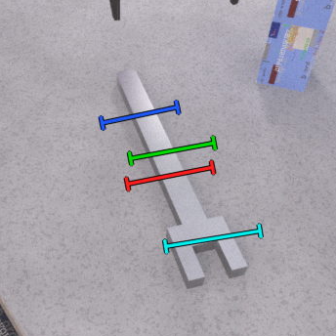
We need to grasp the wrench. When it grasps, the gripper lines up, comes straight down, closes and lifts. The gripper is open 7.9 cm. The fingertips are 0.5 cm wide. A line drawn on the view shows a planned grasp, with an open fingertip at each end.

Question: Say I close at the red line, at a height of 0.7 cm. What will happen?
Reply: It's held firmly, and lifts cleanly.
